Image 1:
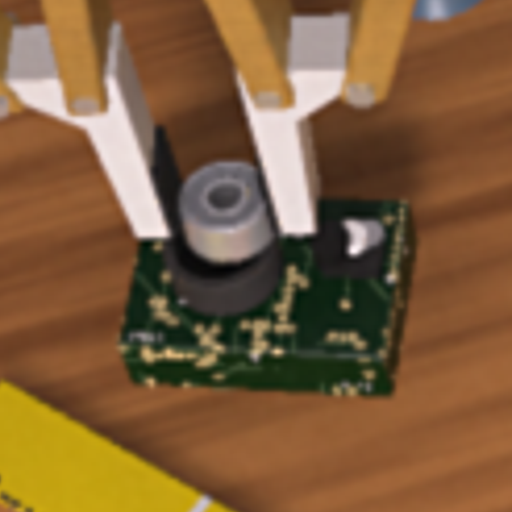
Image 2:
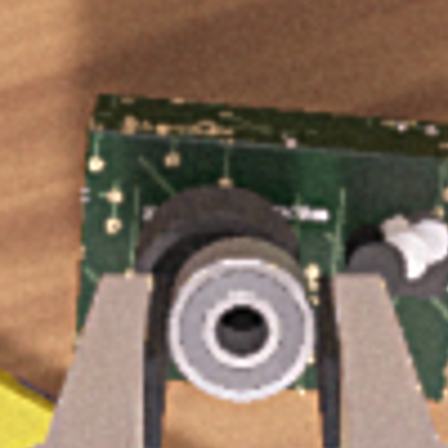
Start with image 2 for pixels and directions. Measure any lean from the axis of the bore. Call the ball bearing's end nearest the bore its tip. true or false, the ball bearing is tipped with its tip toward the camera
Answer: false
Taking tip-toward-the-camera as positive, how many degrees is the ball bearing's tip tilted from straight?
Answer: -7 degrees
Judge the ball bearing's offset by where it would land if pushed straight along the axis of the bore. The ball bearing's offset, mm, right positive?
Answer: 3.0 mm
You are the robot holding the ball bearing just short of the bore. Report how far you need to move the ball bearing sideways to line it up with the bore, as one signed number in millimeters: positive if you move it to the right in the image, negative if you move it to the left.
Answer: -3.0 mm
